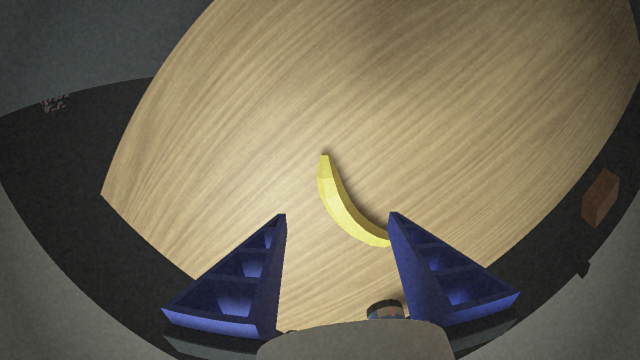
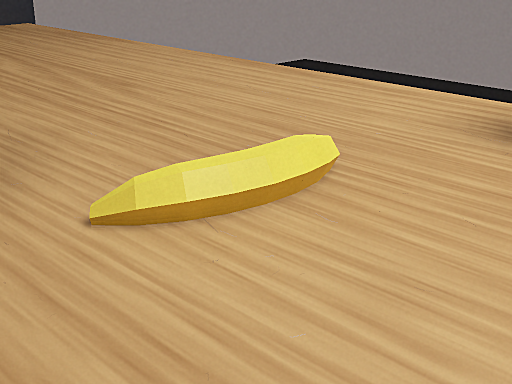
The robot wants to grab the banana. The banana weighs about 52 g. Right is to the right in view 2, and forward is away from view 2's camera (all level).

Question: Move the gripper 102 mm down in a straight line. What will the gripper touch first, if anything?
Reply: Nothing
